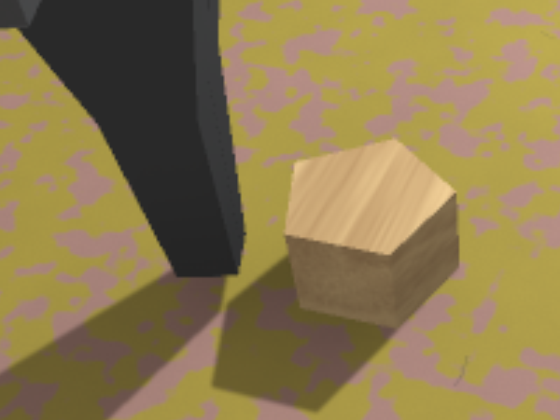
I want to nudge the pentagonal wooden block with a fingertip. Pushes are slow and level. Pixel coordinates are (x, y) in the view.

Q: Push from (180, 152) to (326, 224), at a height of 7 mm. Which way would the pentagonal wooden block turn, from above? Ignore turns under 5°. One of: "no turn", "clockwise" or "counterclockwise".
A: no turn
